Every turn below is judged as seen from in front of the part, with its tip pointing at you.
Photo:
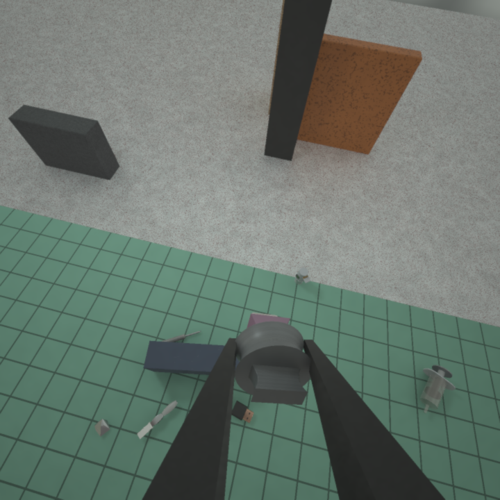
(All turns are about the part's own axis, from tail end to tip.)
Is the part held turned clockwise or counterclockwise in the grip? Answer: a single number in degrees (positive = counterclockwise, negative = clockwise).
12.0
